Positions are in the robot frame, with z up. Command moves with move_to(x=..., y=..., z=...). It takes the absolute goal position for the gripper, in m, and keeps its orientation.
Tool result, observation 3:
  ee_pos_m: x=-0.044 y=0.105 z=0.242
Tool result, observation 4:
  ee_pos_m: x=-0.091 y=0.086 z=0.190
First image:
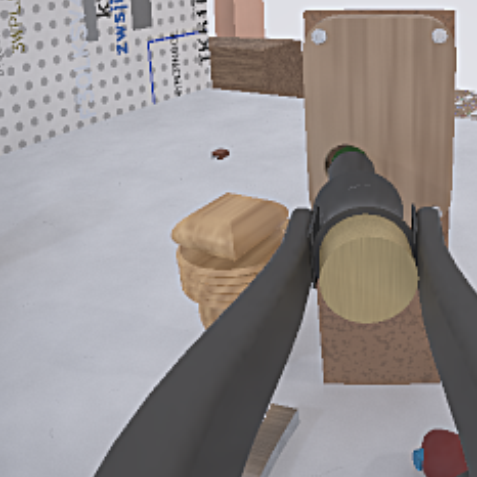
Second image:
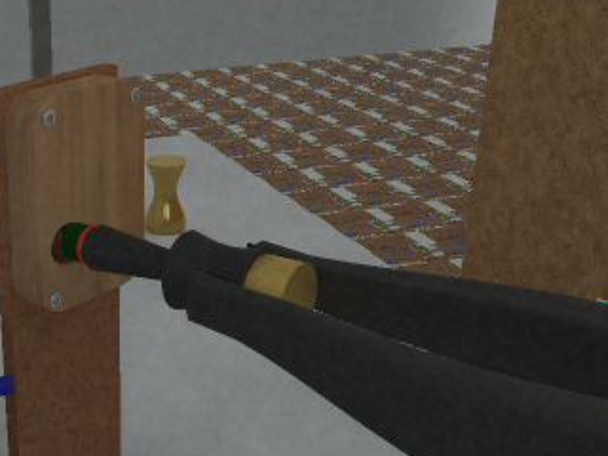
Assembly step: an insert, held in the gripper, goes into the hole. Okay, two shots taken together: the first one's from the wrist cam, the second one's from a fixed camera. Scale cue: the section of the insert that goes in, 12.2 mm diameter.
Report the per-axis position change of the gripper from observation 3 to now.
x=-0.047 y=-0.019 z=-0.052

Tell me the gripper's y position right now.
0.086 m
